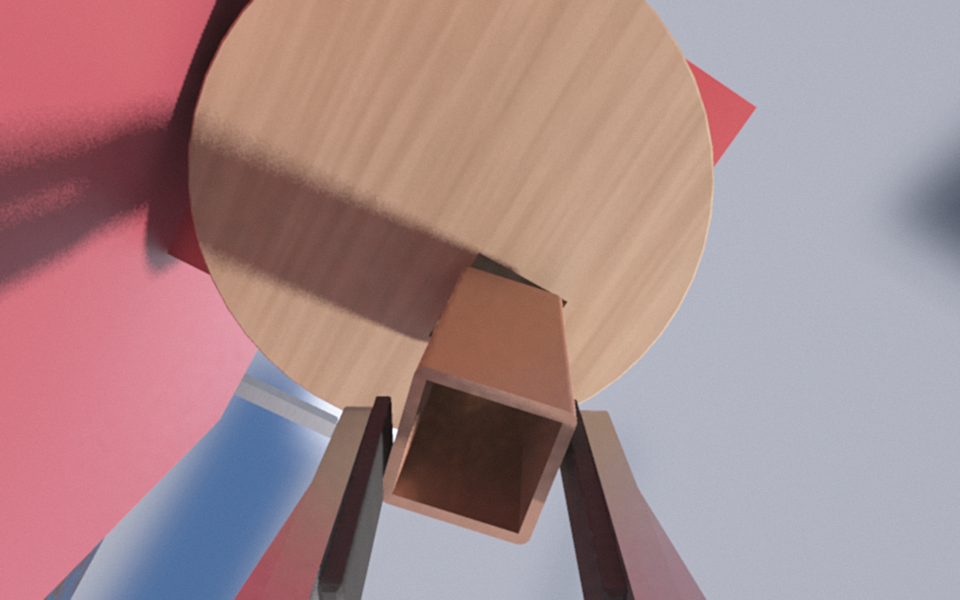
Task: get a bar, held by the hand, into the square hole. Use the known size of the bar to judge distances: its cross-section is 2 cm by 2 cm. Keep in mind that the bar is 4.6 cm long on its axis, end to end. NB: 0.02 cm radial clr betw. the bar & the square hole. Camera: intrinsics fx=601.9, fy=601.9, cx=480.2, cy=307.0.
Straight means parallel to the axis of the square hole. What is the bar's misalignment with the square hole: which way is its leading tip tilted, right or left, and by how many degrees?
Right, 5 degrees
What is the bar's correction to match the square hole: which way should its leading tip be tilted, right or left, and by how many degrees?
Left, 5 degrees
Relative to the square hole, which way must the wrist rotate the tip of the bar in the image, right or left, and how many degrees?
Left, 5 degrees
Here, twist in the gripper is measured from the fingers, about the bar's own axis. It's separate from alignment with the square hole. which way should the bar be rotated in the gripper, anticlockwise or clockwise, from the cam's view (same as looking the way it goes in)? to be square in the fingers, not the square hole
anticlockwise
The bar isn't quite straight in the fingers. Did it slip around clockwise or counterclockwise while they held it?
It slipped around clockwise, 16 degrees.
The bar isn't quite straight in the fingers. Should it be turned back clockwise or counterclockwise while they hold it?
It should be turned back counterclockwise, 16 degrees.
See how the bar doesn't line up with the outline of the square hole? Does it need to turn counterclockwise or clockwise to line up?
clockwise
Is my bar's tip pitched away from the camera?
Yes.
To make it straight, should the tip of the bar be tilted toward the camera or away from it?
The tip should be tilted 4° toward the camera.
